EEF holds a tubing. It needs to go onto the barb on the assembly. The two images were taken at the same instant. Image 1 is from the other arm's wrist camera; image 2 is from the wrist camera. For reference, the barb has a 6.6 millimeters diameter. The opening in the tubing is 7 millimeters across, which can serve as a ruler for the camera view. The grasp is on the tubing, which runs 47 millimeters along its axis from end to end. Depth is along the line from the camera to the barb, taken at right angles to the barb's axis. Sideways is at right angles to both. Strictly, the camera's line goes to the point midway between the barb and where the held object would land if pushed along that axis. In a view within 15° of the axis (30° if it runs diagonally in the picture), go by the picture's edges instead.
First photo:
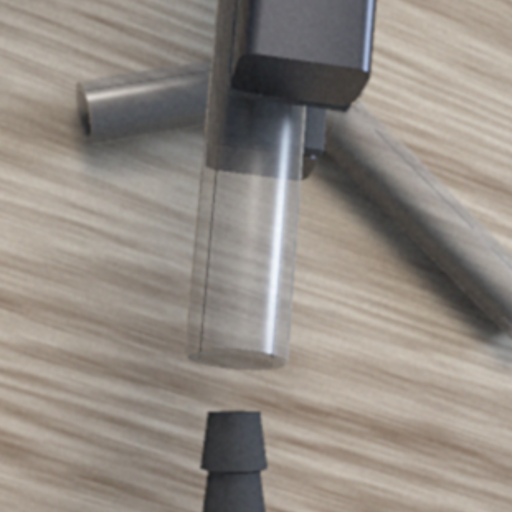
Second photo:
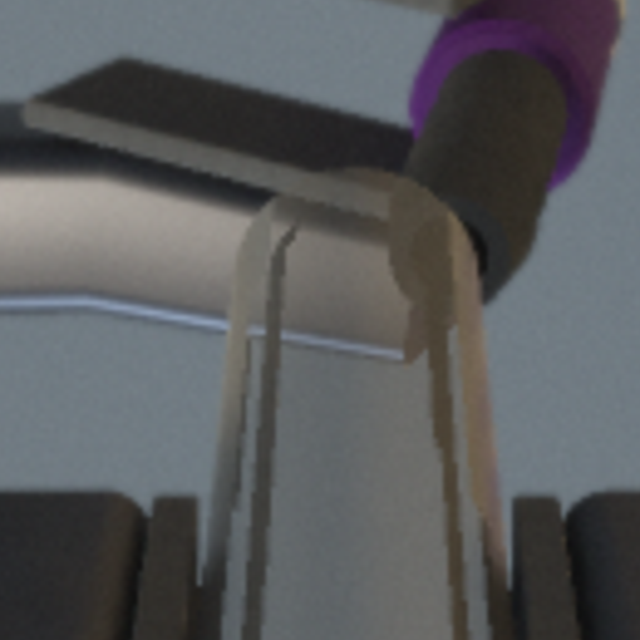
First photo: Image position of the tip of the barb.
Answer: [234, 411]
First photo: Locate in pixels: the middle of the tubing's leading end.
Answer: [235, 361]
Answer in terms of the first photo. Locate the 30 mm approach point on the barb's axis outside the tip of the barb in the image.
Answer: [234, 106]
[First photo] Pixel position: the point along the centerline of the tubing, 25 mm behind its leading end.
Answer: [255, 114]
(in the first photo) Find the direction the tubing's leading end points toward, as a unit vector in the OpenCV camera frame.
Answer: [-0.08, 0.98, -0.20]
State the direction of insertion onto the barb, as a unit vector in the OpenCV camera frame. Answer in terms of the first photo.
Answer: [0.00, 1.00, -0.04]
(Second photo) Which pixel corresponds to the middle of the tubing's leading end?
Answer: [356, 280]
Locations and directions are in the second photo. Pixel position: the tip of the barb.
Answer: [449, 255]
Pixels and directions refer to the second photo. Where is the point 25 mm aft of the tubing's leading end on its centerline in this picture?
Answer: [355, 610]
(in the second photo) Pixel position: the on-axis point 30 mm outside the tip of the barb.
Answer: [341, 548]
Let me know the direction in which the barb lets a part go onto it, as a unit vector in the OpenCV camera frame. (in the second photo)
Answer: [0.15, -0.09, 0.99]
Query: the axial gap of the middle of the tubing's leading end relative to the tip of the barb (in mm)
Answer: 4.8 mm
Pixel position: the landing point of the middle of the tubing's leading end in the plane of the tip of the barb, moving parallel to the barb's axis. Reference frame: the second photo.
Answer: [372, 244]
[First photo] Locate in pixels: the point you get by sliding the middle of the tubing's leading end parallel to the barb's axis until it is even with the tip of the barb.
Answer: [235, 412]
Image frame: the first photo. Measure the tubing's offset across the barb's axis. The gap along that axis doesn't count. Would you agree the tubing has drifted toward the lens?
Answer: Yes
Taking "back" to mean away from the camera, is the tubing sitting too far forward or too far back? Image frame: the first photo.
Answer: too far forward
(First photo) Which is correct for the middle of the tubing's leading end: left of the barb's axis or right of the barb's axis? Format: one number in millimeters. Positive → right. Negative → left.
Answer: 0.2
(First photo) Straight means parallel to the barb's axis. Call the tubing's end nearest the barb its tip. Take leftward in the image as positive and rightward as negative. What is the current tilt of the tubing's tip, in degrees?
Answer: 5°
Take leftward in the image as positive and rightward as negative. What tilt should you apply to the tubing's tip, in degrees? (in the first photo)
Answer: -5°
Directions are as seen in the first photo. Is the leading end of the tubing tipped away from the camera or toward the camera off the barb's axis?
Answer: toward
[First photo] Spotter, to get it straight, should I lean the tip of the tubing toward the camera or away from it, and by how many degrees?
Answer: Away from the camera, 9°
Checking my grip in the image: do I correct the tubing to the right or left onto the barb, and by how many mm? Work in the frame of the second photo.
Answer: Right, 3.1 mm
